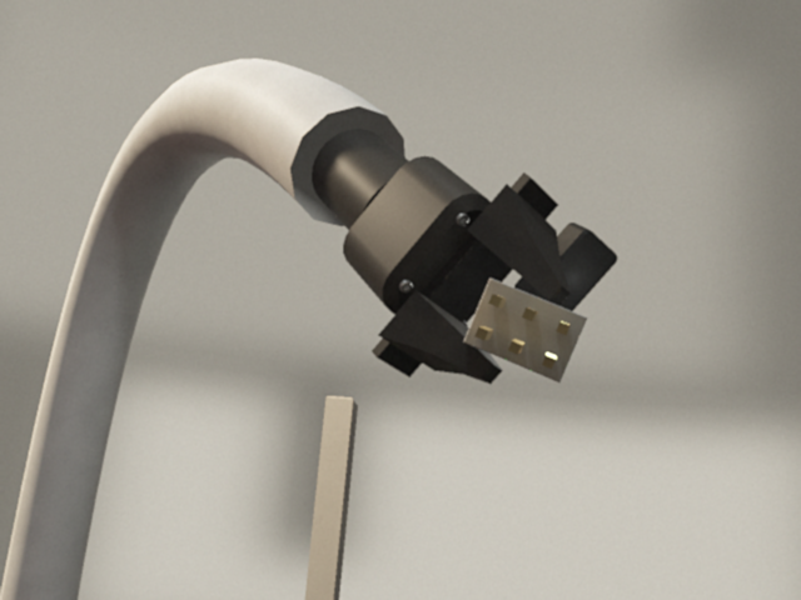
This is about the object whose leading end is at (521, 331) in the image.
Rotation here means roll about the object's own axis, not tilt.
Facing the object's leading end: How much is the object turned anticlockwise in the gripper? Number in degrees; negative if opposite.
18
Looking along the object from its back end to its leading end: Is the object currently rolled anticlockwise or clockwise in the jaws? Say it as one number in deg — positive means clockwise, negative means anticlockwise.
18
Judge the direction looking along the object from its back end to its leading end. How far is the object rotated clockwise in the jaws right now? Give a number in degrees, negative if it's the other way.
18
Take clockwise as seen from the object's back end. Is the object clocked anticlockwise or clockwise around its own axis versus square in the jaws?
clockwise
